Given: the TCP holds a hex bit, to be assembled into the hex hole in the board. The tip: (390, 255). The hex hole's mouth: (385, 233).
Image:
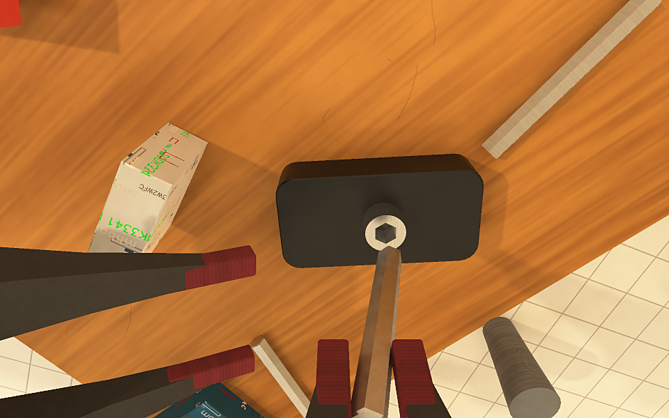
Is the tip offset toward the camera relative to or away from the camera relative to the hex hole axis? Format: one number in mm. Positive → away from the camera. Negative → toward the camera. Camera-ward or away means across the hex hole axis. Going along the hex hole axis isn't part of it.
0.0

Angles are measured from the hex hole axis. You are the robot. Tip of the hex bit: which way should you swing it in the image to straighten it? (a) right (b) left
b

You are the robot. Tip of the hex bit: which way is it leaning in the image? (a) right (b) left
a

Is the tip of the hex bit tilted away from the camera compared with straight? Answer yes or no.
yes

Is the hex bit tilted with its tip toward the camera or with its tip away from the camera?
It's tilted 4° with its tip away from the camera.

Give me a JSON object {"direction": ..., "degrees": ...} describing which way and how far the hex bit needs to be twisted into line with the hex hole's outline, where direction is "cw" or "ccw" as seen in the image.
{"direction": "cw", "degrees": 8}

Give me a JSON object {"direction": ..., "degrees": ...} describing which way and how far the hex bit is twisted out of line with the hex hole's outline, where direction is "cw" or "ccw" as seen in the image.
{"direction": "ccw", "degrees": 8}

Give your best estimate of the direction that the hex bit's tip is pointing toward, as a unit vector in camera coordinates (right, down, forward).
[0.17, -0.40, 0.90]

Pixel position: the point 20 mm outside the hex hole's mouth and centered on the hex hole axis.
(390, 257)

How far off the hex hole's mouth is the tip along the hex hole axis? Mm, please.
18.5 mm

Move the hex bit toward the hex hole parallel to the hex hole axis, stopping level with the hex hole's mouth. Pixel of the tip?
(385, 233)

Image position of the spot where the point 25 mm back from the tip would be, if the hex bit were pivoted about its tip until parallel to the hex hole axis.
(398, 293)
